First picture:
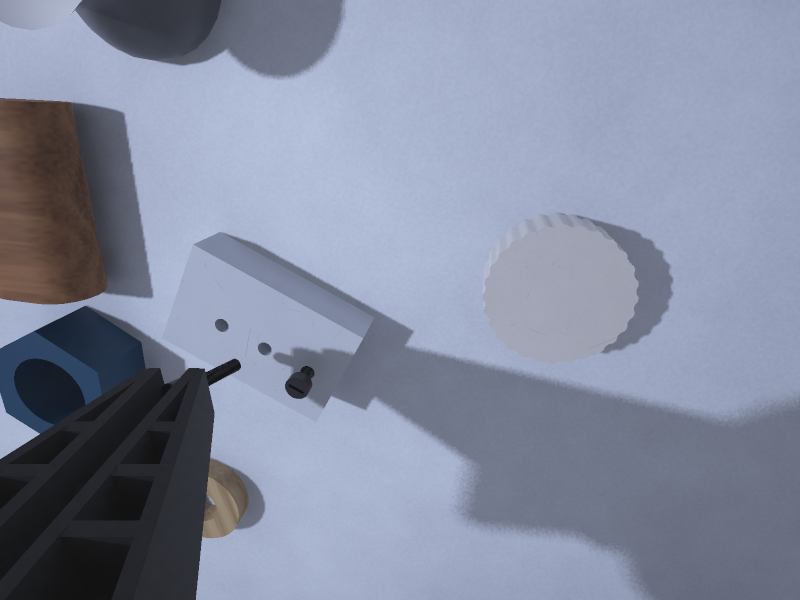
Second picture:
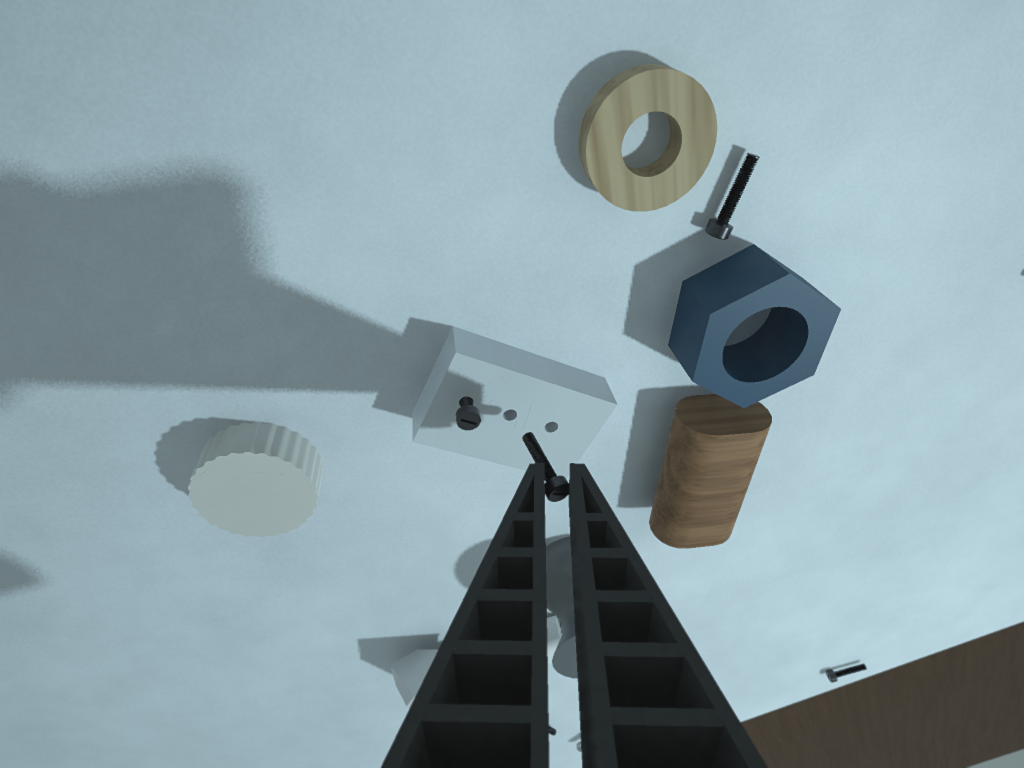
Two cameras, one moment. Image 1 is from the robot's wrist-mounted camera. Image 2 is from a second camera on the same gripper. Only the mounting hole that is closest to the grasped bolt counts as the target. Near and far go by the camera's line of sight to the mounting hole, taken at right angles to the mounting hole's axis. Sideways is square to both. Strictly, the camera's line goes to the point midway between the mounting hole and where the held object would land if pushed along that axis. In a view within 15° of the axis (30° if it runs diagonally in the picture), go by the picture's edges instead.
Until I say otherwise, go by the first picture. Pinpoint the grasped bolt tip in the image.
(236, 364)
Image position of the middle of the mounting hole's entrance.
(264, 349)
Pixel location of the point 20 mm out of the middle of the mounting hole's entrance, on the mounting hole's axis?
(222, 394)
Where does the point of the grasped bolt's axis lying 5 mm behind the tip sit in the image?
(220, 372)
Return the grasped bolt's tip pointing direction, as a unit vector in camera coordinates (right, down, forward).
[0.40, -0.23, 0.89]
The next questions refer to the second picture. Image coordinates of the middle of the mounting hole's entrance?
(510, 415)
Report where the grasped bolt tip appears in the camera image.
(527, 436)
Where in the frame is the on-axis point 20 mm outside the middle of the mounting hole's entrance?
(522, 471)
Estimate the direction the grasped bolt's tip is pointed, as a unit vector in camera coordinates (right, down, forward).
[-0.37, -0.64, 0.67]
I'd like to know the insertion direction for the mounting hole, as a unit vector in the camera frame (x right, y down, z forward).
[-0.15, -0.59, 0.80]
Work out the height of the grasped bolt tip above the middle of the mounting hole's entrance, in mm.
8 mm
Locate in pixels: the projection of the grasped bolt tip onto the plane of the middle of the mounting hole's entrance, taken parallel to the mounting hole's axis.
(522, 414)
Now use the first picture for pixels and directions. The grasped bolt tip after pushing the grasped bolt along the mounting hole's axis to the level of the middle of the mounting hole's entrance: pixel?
(252, 347)
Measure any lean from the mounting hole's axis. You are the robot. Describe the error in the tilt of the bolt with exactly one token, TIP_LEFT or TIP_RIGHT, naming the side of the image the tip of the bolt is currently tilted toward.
TIP_RIGHT
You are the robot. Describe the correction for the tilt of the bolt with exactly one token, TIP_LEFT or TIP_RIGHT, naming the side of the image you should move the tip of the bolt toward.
TIP_LEFT
